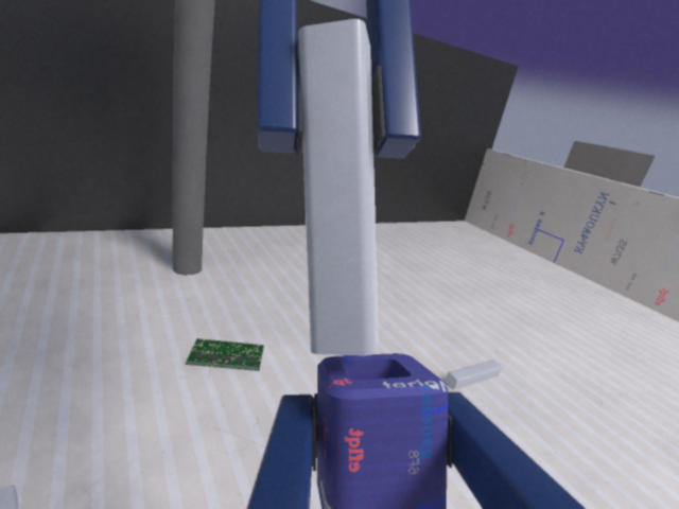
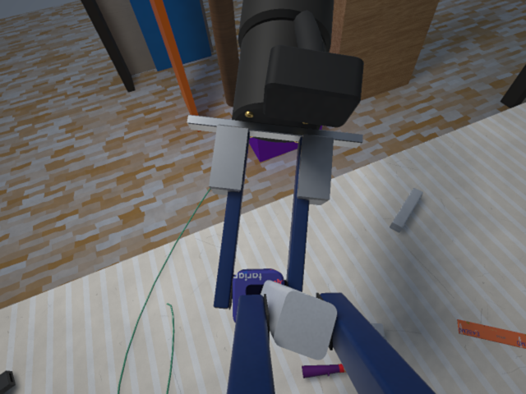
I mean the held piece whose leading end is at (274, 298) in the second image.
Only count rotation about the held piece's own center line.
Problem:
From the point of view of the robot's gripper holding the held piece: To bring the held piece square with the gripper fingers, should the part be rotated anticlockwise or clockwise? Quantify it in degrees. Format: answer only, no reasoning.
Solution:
Anticlockwise, 21 deg
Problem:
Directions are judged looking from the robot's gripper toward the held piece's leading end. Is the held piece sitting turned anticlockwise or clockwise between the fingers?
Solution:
Clockwise
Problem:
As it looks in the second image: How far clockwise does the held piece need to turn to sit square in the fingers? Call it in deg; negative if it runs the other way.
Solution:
-21
